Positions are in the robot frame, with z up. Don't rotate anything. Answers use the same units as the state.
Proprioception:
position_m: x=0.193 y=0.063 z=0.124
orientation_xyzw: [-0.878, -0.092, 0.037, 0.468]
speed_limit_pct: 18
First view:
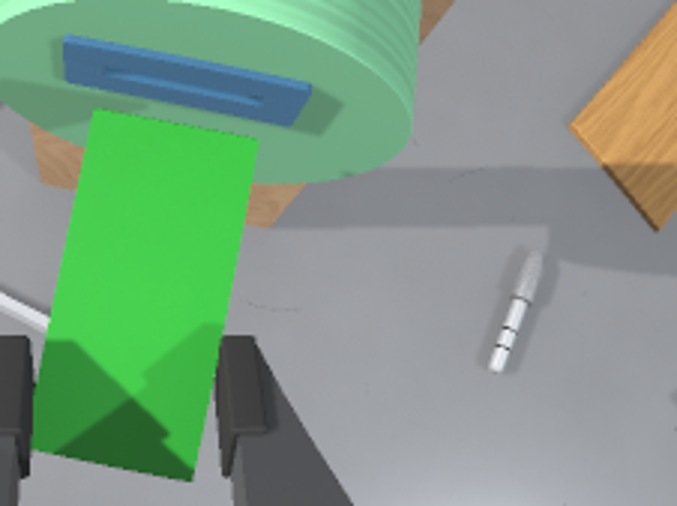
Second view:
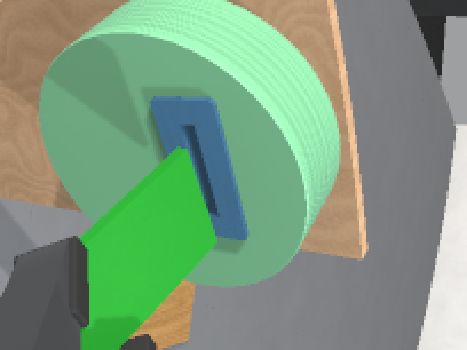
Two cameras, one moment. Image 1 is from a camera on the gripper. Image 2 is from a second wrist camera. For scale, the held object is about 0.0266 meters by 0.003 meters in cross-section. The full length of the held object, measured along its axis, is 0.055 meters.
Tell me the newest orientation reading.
[-0.878, -0.092, 0.037, 0.468]
